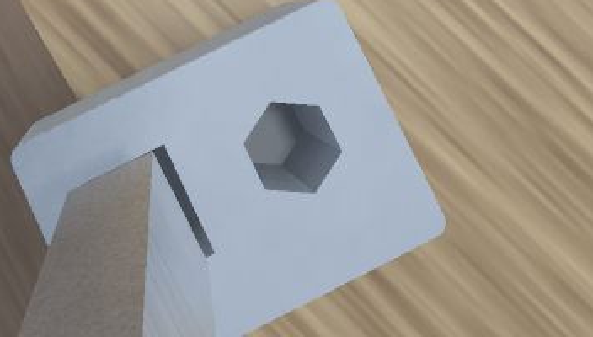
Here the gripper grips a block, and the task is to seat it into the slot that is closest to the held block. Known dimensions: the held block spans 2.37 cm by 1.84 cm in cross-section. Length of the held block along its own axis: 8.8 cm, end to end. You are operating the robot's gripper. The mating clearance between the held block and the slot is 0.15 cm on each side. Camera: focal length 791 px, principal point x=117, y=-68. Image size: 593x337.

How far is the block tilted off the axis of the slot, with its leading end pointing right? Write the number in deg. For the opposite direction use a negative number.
4
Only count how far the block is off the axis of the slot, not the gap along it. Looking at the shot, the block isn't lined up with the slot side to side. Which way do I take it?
Right
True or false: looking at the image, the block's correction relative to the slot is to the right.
True
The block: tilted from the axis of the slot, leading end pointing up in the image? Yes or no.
yes
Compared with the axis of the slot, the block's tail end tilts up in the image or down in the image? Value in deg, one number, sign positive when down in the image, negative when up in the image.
8
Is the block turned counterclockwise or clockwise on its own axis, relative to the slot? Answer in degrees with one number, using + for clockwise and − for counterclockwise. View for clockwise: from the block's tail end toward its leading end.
-1
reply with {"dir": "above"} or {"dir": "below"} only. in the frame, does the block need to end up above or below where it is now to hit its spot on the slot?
{"dir": "below"}
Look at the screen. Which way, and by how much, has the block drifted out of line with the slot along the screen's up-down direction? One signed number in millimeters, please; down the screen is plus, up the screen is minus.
-5.1 mm
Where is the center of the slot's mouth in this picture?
x=147, y=219
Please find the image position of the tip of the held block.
x=137, y=225
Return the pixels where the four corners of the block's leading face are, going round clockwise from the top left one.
x=68, y=190, x=152, y=150, x=207, y=260, x=122, y=299
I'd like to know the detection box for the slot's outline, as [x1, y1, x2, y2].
[79, 144, 215, 295]
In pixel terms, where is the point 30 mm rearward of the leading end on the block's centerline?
x=130, y=302
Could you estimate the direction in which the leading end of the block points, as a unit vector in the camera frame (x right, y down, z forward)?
[0.06, -0.03, 1.00]
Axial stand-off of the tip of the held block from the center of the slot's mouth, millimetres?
Unclear from nearly end-on: probably 20 to 40 mm. A side view would help.
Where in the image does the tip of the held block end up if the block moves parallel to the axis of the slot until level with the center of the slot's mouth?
x=133, y=195
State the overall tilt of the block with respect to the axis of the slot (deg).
9 deg
